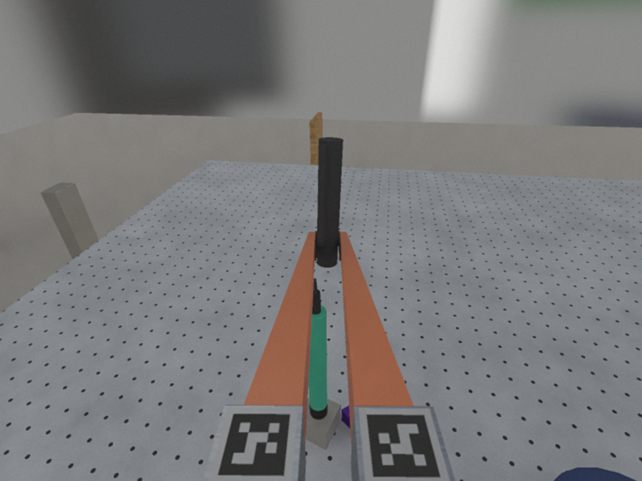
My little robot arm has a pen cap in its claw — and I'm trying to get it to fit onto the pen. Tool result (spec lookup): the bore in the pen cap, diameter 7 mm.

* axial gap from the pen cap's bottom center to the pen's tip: 10.4 mm
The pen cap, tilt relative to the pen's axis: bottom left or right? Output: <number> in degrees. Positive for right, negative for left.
-2
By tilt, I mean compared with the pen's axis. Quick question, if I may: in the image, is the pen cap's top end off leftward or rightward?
It is off 2° rightward.
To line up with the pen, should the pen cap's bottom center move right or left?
left
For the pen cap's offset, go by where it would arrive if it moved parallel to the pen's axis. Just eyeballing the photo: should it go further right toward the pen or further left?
It should go further left.
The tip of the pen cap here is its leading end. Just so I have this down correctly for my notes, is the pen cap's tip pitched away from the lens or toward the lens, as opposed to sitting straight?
Toward
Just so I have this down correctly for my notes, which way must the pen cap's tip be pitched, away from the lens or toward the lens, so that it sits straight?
Away
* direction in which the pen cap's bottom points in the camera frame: [-0.02, 0.90, 0.44]
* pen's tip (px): (314, 279)
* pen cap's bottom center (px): (326, 262)
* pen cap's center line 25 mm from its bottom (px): (328, 214)
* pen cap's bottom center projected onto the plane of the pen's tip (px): (327, 280)
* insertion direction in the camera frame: [0.01, 0.85, 0.53]
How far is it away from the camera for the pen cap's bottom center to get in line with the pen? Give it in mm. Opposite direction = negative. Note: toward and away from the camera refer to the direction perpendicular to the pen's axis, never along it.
0.9
